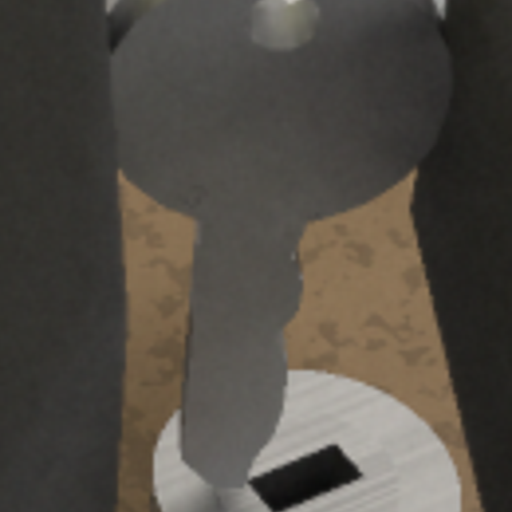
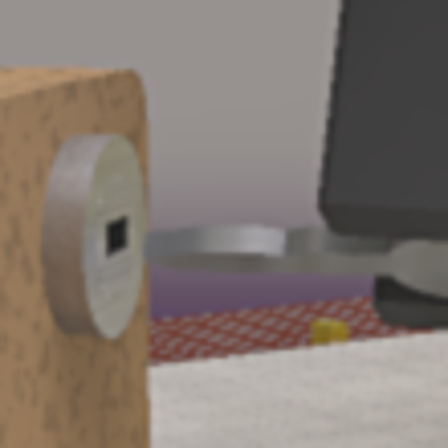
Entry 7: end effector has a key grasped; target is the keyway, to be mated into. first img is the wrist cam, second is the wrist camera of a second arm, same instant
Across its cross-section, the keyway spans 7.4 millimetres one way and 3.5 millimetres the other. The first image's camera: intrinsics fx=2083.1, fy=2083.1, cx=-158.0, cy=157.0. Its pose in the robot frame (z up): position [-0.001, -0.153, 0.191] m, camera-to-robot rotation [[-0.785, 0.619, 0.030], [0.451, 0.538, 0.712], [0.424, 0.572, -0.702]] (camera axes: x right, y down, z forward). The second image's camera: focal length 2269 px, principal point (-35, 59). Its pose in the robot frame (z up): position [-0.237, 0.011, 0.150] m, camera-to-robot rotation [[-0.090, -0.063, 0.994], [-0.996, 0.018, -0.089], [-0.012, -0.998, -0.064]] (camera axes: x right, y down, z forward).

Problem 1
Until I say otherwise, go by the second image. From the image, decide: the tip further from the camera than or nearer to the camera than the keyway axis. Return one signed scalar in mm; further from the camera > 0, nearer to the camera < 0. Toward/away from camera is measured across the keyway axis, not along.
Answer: 5
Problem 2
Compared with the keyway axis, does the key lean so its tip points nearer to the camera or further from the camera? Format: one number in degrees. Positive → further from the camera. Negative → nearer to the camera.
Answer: -0.9
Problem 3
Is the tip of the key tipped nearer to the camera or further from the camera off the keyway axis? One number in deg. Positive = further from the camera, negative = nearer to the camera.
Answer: -0.9
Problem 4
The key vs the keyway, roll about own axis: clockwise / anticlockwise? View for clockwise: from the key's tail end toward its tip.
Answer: clockwise
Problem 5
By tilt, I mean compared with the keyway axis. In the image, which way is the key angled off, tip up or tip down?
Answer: Tip down
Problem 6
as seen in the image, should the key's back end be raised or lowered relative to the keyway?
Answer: it should be lowered.
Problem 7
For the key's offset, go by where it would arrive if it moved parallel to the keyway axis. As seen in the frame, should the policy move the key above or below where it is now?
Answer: Above
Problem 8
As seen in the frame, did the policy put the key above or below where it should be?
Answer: Below
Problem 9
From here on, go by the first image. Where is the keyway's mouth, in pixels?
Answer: (305, 479)
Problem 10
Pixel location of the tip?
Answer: (227, 472)
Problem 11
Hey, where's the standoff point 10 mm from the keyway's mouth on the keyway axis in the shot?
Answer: (320, 378)
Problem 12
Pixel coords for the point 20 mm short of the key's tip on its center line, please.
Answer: (250, 266)
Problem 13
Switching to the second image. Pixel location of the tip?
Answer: (146, 247)
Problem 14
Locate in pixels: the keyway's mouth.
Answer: (115, 236)
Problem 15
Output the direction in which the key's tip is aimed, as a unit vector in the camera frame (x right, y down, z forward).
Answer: [-0.93, 0.02, 0.35]
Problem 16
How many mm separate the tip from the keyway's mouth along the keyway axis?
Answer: 2 mm
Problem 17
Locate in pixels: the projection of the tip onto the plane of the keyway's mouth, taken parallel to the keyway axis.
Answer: (131, 246)
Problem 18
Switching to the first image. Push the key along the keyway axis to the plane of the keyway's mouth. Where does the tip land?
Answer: (225, 488)
